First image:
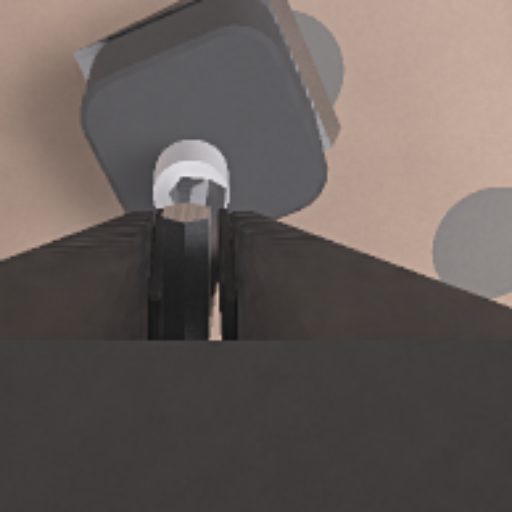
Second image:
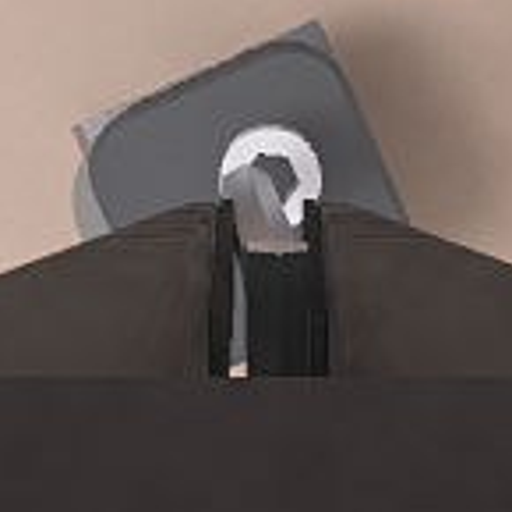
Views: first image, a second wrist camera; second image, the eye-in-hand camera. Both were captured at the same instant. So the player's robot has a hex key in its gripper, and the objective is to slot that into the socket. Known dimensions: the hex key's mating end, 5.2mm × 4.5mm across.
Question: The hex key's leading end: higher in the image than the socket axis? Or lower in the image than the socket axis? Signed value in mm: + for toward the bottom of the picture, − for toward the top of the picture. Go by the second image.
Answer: 0.6

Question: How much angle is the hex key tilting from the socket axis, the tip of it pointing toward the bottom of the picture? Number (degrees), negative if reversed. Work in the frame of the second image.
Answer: -3

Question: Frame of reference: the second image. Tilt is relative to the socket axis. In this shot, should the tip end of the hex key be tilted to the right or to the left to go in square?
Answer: It should be tilted to the right.

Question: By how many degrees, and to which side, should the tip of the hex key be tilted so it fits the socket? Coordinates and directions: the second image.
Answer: 4° to the right

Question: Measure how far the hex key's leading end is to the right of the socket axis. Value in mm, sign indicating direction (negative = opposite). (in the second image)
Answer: -2.4
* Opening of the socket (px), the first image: (191, 195)
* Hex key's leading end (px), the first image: (209, 196)
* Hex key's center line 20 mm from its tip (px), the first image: (199, 258)
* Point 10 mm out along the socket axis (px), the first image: (190, 228)
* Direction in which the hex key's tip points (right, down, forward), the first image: [0.07, -0.37, 0.93]
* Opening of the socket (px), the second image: (270, 180)
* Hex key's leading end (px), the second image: (245, 188)
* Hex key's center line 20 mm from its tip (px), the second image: (259, 228)
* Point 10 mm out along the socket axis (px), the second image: (271, 192)
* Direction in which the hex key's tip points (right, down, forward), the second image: [-0.07, -0.17, 0.98]
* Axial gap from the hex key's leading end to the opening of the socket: 1.6 mm
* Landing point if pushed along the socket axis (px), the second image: (246, 186)
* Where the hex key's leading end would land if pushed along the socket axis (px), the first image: (209, 191)
